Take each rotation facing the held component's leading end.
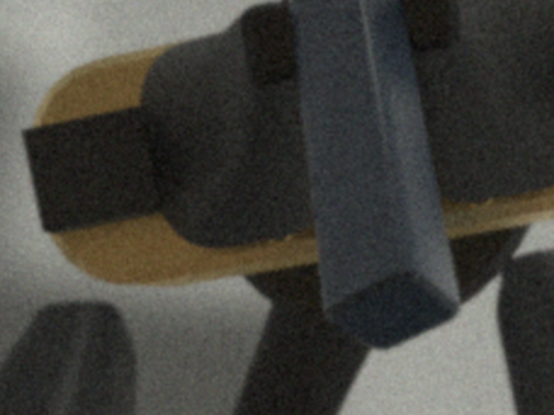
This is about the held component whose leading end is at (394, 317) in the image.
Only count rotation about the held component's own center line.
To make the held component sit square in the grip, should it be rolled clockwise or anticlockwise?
Clockwise
